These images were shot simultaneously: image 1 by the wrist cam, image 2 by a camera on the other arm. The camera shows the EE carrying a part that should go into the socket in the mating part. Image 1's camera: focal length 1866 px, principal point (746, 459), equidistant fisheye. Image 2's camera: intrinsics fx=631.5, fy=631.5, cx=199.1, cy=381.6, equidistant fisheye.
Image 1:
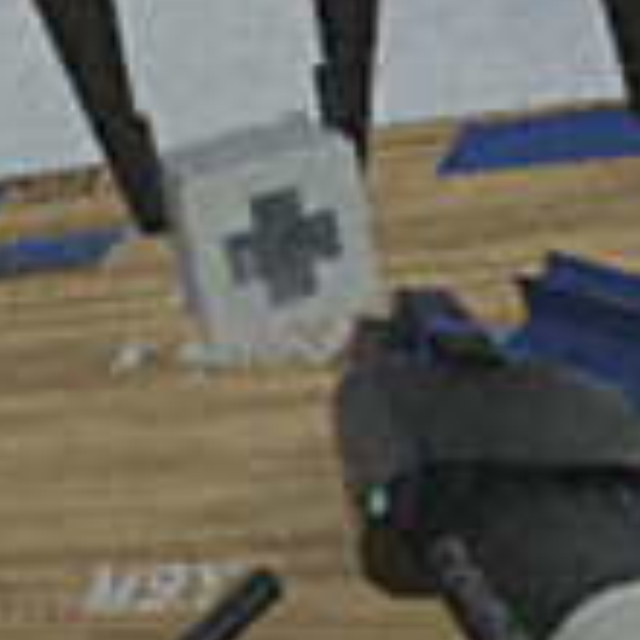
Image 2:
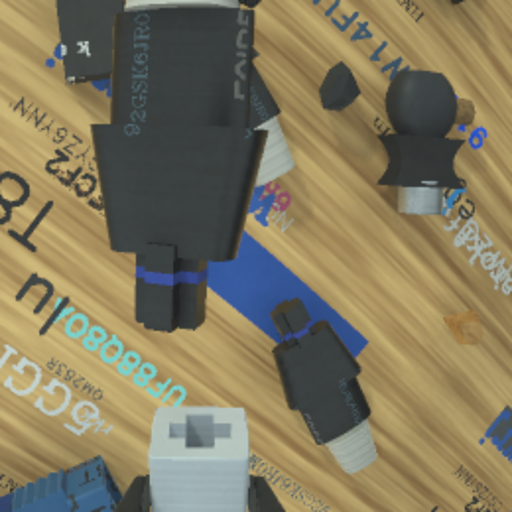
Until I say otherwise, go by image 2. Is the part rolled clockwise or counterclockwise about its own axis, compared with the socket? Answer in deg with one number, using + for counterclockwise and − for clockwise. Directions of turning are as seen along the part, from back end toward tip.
-18.6

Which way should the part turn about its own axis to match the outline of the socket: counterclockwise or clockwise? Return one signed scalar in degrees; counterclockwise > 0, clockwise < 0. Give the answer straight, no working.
18.6

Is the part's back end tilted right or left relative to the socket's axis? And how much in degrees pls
Right, 2.8°

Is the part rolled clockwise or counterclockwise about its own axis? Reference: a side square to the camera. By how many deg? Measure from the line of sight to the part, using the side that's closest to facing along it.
Clockwise, 21.3°

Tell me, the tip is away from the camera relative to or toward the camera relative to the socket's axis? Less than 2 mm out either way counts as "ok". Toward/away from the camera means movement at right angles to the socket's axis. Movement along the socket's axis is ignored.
Away

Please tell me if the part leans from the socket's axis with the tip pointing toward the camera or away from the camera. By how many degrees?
Toward, 6.0°

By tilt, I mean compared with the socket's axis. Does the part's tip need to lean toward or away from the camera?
It needs to lean away from the camera.
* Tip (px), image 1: (409, 343)
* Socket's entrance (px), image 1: (283, 247)
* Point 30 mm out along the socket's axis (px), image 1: (351, 309)
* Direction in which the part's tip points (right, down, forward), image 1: [-0.46, -0.45, 0.76]
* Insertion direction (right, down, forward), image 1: [-0.49, -0.35, 0.80]
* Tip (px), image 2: (170, 322)
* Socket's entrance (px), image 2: (199, 430)
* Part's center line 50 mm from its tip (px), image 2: (177, 117)
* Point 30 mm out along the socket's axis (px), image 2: (199, 321)
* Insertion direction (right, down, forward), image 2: [0.00, 0.88, 0.47]
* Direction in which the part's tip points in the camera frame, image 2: [-0.04, 0.93, 0.37]
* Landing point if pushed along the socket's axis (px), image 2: (172, 414)
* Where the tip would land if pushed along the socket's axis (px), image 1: (345, 287)
